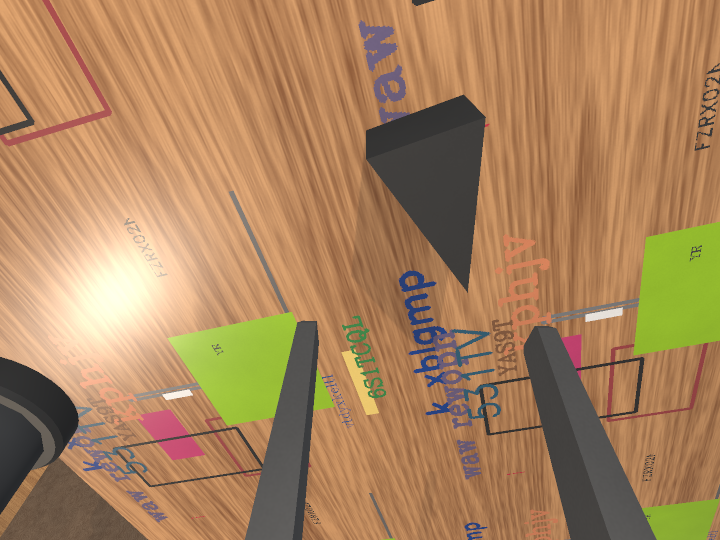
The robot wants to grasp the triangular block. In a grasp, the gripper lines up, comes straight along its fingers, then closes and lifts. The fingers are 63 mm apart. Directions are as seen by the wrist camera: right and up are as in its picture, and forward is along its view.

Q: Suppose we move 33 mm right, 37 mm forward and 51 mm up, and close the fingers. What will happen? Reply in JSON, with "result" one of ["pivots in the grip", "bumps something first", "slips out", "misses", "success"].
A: {"result": "bumps something first"}

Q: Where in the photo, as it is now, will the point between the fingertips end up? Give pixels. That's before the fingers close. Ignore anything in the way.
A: (493, 187)
